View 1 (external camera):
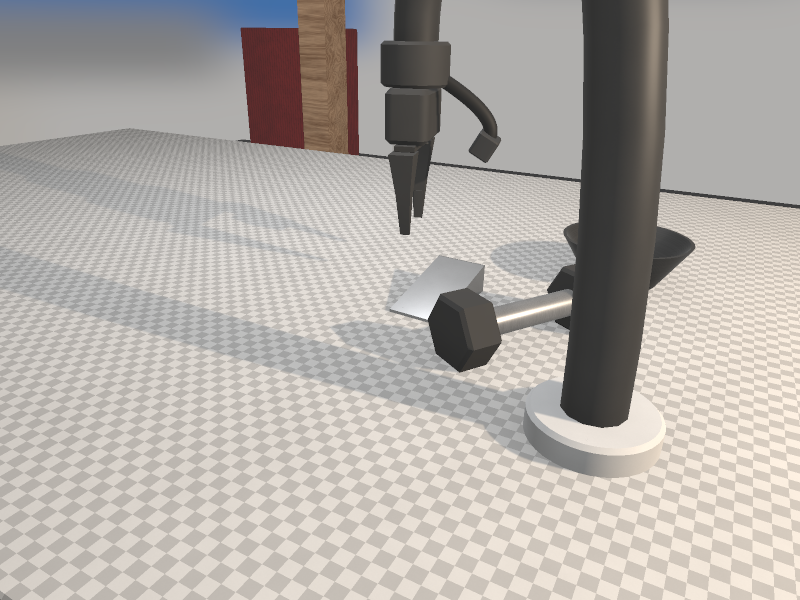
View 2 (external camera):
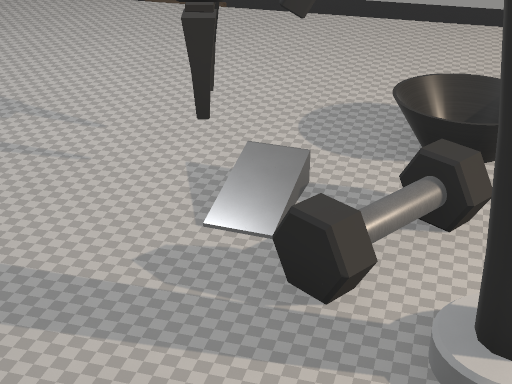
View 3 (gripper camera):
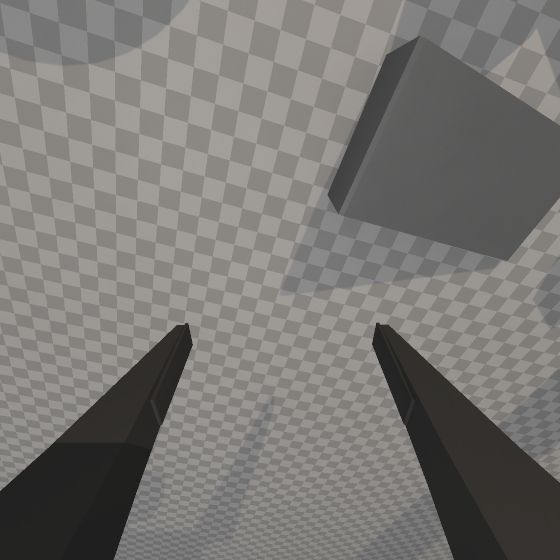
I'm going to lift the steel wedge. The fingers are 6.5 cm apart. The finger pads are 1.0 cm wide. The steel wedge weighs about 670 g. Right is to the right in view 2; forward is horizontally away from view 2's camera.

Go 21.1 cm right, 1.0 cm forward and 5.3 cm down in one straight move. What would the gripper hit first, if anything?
The bowl
